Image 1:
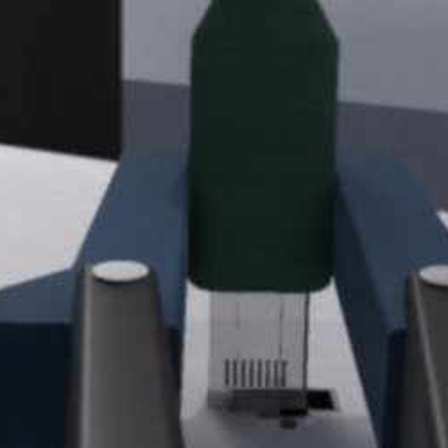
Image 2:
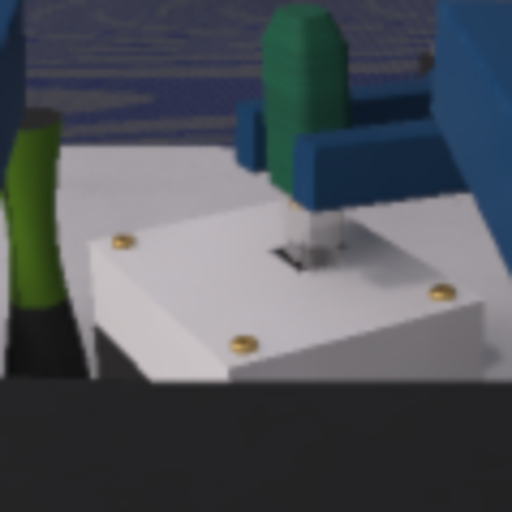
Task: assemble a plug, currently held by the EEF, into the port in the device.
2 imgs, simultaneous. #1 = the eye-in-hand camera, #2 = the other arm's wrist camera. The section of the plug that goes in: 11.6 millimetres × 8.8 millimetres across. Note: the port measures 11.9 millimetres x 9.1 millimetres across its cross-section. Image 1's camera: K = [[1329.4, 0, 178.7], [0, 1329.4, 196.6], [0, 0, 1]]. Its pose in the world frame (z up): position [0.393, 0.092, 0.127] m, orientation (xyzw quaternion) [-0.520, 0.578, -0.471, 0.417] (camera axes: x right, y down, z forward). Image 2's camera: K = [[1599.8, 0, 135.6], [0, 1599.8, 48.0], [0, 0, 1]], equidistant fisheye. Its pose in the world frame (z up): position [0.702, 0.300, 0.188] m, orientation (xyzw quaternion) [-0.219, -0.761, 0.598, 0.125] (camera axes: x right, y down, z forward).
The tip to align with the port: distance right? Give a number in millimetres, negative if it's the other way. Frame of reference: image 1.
3.3
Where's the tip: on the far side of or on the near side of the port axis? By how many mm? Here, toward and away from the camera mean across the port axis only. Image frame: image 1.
near side, 1.0 mm
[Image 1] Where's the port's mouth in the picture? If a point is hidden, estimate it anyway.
(283,399)
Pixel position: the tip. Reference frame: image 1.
(256,400)
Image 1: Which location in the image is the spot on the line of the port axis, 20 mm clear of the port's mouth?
(287,238)
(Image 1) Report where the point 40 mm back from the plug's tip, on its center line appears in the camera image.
(263,68)
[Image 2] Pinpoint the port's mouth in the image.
(301,256)
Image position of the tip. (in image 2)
(313,260)
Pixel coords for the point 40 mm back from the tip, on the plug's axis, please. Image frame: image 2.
(304,59)
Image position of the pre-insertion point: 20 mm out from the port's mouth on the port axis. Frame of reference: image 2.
(297,158)
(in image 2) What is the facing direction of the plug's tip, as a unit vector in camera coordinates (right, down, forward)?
[0.07, 0.96, 0.25]
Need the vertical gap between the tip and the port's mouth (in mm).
0.1 mm
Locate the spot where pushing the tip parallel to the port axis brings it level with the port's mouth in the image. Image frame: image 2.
(313,261)
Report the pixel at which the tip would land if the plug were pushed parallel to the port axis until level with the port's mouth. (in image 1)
(256,401)
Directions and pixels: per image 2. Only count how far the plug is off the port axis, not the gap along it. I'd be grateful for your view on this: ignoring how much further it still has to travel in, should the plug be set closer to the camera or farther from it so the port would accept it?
farther
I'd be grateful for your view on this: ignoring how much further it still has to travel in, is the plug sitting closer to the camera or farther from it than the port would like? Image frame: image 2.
closer
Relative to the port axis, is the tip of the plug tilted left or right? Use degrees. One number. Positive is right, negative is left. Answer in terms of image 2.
0
